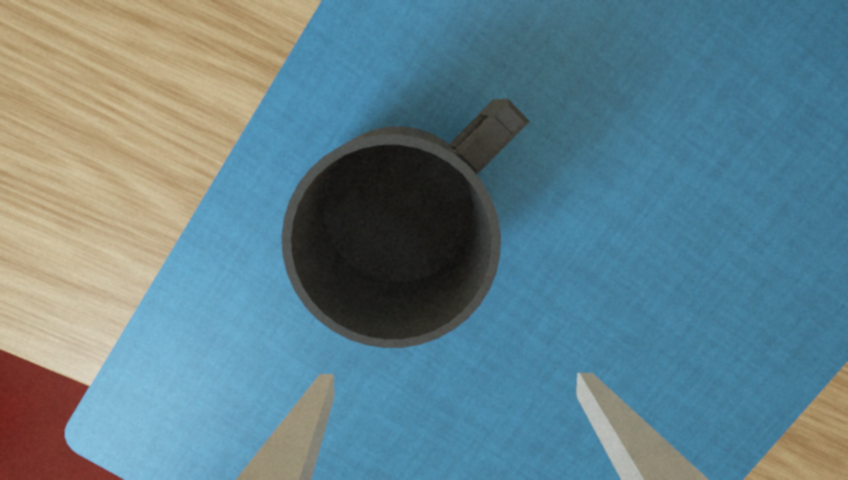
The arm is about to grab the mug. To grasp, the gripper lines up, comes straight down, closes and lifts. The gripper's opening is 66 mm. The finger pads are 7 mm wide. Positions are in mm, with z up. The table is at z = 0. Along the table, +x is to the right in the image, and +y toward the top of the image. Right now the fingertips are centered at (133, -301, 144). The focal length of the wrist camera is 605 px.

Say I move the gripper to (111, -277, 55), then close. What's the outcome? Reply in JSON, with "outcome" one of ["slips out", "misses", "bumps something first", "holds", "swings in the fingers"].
{"outcome": "bumps something first"}

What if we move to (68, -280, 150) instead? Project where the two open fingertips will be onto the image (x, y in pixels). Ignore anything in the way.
(70, 319) and (332, 318)

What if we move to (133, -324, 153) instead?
(332, 479) and (580, 477)

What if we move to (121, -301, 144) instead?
(287, 385) and (531, 383)

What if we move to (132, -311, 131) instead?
(336, 395) and (560, 394)
